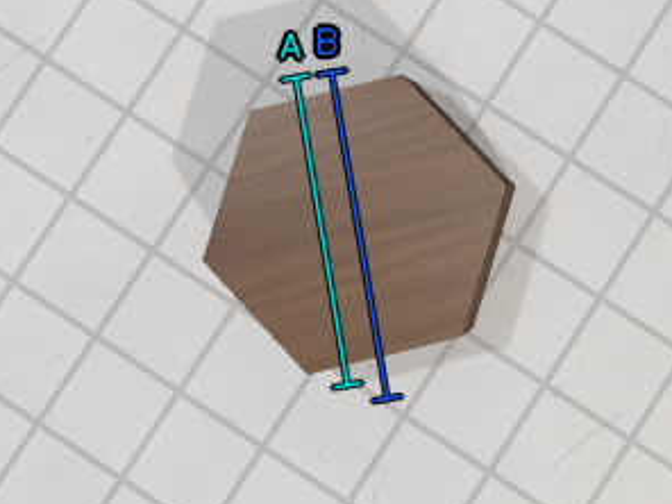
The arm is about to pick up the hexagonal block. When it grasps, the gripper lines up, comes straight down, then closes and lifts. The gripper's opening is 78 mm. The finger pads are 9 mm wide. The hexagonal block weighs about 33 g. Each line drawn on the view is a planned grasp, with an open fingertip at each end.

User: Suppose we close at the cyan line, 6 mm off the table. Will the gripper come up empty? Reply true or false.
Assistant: false
